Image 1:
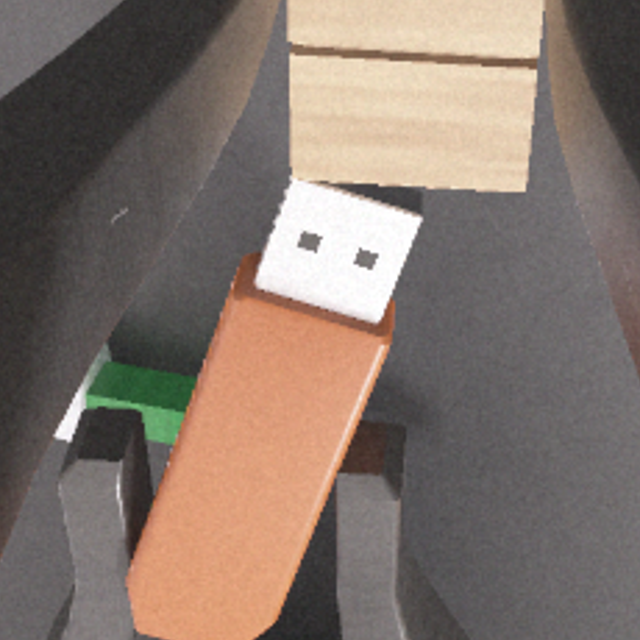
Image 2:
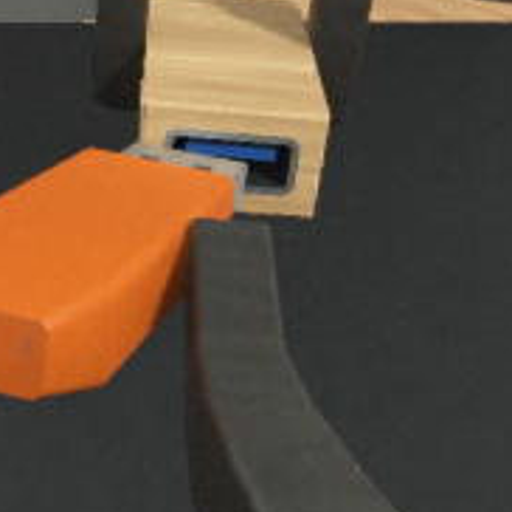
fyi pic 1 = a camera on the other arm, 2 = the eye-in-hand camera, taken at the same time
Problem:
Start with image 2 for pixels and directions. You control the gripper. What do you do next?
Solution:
Tilt the grasped USB plug's back end 15° to the right and 15° away from the viewer, pivoting on its leading end. Move the grasped USB plug 4.5 mm to the right and 1.2 mm away from the viewer. Then slide it straight in.

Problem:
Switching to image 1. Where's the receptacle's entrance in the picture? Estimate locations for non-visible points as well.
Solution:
(414, 143)

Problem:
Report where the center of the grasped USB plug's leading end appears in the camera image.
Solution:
(360, 183)

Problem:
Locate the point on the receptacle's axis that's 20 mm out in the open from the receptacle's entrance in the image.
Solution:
(407, 307)

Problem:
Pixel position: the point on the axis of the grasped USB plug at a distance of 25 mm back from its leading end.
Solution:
(274, 405)

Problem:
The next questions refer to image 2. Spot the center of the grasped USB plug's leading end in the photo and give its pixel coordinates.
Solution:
(188, 173)

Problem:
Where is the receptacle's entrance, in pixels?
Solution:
(230, 162)

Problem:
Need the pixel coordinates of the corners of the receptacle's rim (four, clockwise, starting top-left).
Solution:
(173, 134), (292, 145), (285, 189), (168, 179)

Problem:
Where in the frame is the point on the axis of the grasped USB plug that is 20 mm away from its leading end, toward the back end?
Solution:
(127, 220)

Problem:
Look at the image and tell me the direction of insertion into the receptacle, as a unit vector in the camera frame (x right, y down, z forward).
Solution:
[0.00, -0.51, 0.86]

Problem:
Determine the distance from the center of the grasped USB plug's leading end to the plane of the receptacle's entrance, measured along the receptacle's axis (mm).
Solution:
4.6

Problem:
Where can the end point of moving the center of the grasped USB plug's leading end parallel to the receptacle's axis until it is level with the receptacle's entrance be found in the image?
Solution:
(187, 154)

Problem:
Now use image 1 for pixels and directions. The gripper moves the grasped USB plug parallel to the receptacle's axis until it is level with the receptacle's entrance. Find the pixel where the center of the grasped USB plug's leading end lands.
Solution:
(361, 143)

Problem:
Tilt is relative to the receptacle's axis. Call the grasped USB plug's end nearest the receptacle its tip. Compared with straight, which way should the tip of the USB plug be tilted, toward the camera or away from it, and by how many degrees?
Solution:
Toward the camera, 11°
